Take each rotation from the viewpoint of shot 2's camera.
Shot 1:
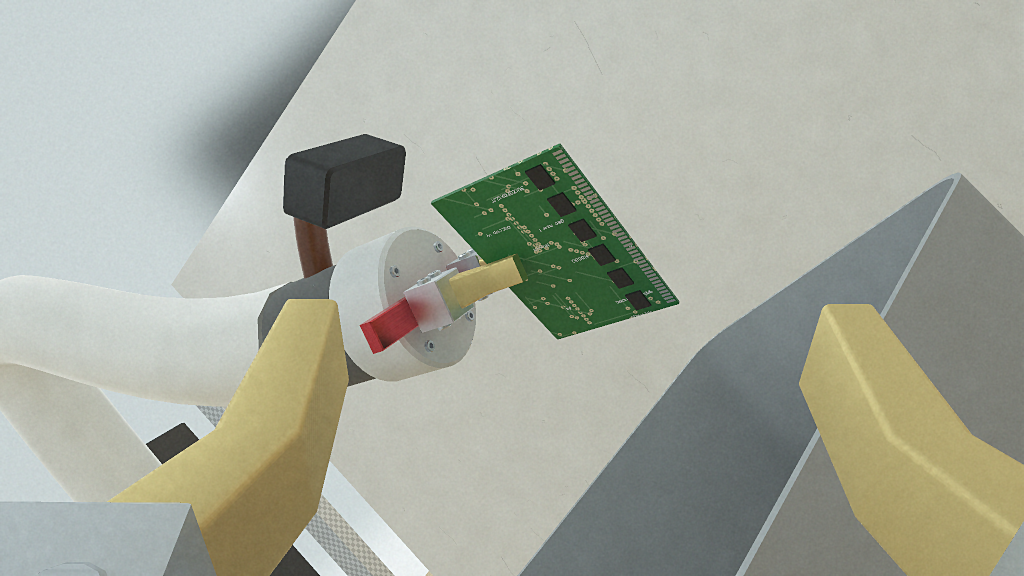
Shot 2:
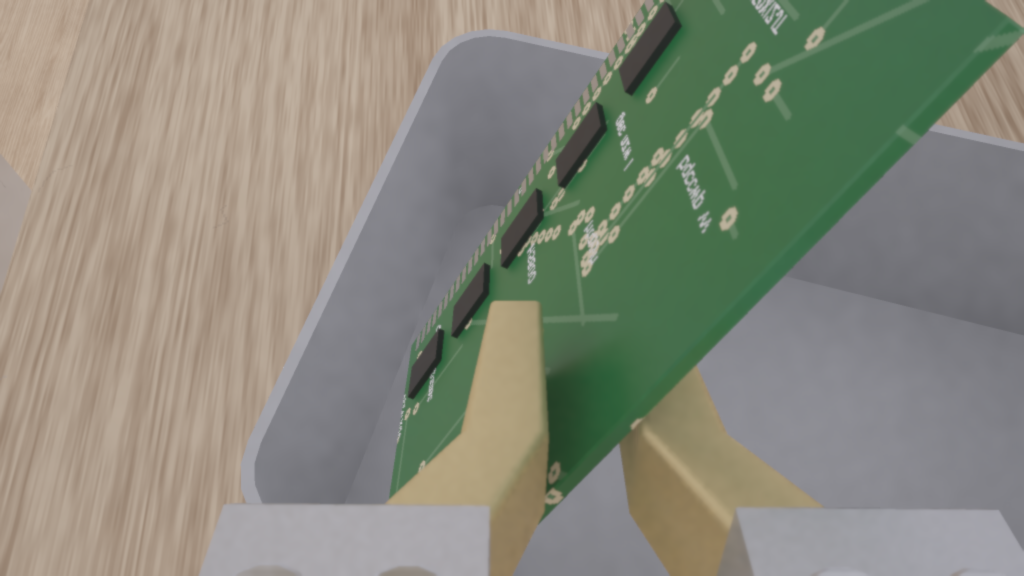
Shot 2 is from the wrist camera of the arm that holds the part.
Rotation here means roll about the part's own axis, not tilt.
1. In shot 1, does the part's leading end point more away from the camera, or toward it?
toward
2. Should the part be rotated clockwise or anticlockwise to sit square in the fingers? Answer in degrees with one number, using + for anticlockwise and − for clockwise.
30
